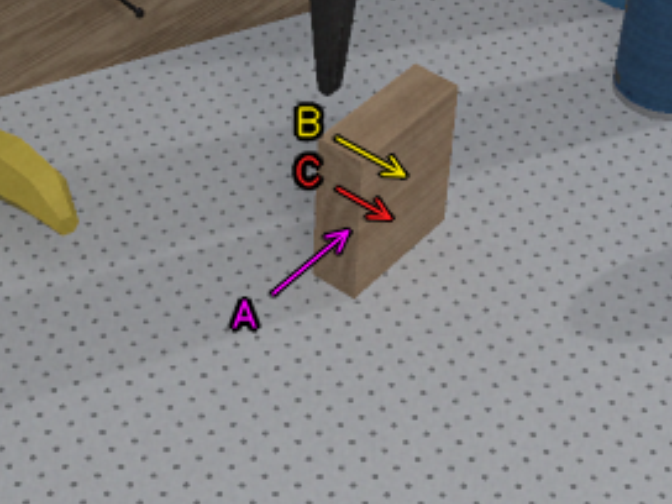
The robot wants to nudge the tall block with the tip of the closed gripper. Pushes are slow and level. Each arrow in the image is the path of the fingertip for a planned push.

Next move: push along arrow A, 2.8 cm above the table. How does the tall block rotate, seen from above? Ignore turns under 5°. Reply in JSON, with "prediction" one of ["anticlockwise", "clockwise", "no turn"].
{"prediction": "no turn"}
